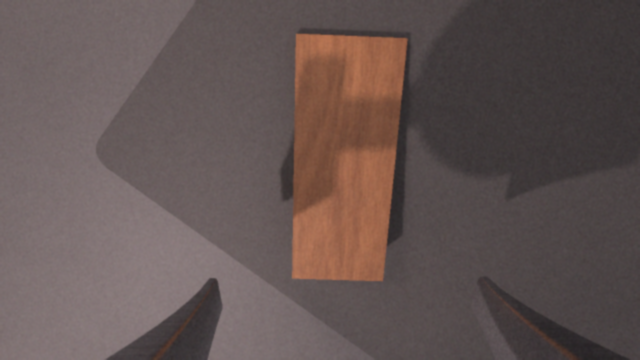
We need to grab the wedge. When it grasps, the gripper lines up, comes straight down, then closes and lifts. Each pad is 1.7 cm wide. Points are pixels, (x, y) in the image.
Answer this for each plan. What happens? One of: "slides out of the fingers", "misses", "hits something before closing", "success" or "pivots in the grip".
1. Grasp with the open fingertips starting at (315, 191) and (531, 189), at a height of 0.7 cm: hits something before closing
